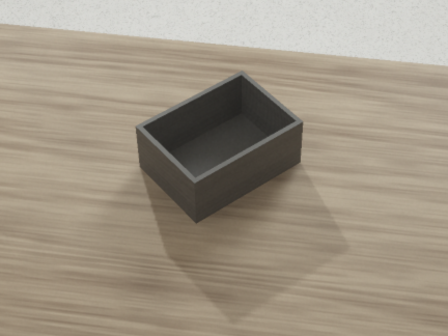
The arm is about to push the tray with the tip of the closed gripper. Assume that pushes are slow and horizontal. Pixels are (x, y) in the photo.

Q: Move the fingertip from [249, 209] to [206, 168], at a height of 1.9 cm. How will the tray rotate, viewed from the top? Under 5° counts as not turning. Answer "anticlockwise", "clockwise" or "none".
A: clockwise
